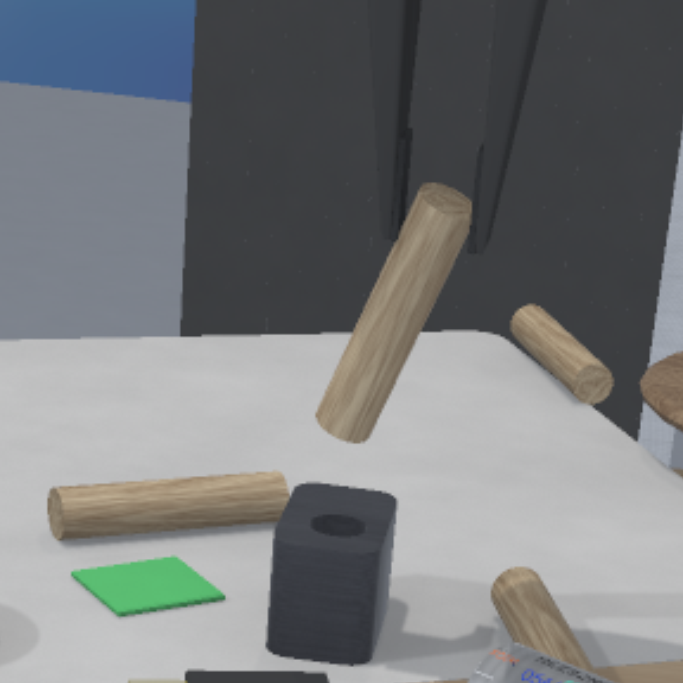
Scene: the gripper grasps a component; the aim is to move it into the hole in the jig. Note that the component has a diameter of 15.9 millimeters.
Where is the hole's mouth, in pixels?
[338, 525]
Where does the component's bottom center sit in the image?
[342, 424]
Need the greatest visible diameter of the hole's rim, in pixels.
59
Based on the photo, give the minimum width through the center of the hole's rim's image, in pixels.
22
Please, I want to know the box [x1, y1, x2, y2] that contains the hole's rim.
[309, 514, 367, 536]
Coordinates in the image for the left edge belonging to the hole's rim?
[309, 522]
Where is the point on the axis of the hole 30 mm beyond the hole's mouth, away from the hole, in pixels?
[346, 422]
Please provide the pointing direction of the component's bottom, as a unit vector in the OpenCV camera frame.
[-0.42, 0.69, 0.58]
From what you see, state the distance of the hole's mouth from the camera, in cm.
65.2 cm
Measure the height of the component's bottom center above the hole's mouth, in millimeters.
29
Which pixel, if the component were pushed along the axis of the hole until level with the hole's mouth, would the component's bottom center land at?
[334, 525]
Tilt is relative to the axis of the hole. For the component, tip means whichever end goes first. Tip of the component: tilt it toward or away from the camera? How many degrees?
Toward, 13°
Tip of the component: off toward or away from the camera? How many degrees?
Away, 13°
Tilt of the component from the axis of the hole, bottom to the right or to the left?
Left
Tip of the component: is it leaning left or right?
Left.
